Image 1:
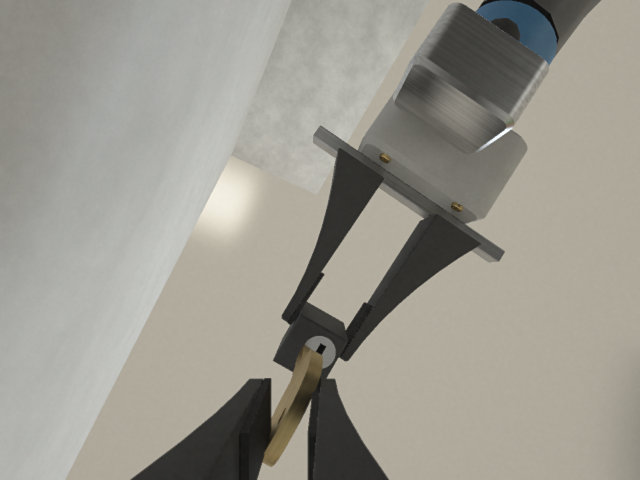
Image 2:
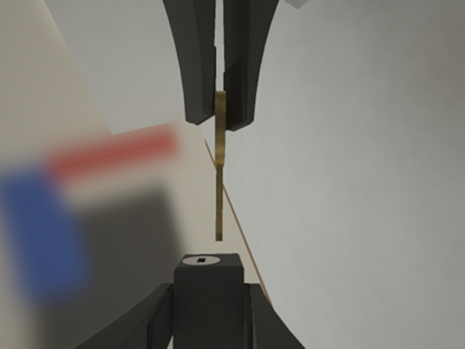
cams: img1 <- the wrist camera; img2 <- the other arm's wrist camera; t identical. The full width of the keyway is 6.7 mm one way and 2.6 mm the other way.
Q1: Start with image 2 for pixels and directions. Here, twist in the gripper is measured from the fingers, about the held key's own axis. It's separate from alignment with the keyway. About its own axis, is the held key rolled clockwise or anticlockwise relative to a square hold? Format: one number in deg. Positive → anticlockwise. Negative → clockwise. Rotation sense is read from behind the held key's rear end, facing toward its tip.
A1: -29

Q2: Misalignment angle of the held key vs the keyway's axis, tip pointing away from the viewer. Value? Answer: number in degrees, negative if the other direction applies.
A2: -2

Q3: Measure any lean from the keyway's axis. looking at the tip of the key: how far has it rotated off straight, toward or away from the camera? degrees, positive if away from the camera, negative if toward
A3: -2°

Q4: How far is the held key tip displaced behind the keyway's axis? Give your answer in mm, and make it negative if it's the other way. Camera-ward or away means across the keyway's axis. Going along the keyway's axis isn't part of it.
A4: +1
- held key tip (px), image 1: (303, 351)
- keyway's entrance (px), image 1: (319, 352)
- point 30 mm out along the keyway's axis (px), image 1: (317, 384)
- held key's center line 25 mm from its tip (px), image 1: (297, 380)
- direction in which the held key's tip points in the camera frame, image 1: [0.00, -0.03, 1.00]
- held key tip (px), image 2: (218, 240)
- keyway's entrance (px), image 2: (201, 260)
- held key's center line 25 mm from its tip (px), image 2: (219, 168)
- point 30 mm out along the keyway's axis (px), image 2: (202, 171)
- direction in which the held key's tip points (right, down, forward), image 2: [0.00, 0.99, -0.12]
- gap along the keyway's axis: 6 mm
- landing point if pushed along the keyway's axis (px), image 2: (218, 259)
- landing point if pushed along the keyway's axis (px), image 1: (304, 346)

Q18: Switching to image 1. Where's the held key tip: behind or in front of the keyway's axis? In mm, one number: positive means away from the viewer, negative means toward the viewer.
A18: -2
